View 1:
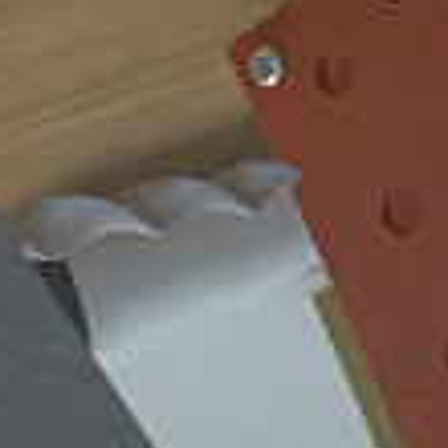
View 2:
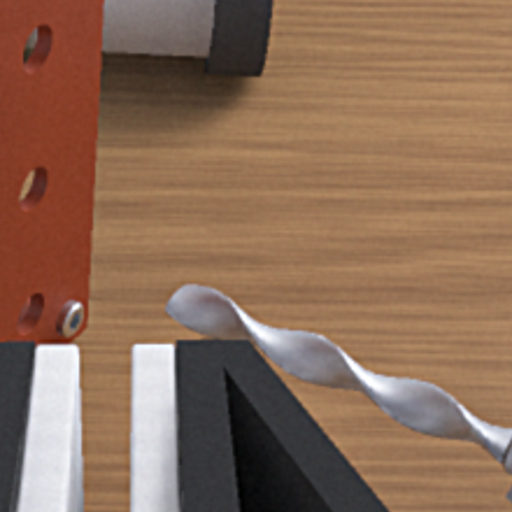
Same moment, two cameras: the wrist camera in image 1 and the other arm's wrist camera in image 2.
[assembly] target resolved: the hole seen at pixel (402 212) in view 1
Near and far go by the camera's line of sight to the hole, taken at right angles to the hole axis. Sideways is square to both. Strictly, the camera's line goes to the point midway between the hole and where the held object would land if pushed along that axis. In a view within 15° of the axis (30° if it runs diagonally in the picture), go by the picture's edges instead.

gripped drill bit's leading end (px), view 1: (280, 182)
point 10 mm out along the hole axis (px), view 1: (359, 226)
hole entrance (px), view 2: (34, 188)
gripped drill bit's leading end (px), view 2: (177, 298)
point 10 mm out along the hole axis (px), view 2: (106, 219)
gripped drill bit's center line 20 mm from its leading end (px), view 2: (336, 369)
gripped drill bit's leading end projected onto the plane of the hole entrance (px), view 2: (35, 235)
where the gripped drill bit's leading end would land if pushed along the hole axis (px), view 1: (372, 160)

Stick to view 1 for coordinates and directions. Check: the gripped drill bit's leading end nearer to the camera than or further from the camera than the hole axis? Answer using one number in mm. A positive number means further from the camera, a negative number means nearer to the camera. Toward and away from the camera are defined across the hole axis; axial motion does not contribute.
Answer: 2.0

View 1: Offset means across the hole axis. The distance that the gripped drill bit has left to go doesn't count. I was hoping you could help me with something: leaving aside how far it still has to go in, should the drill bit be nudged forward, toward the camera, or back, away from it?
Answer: forward

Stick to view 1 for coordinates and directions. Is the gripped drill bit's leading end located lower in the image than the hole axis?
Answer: no
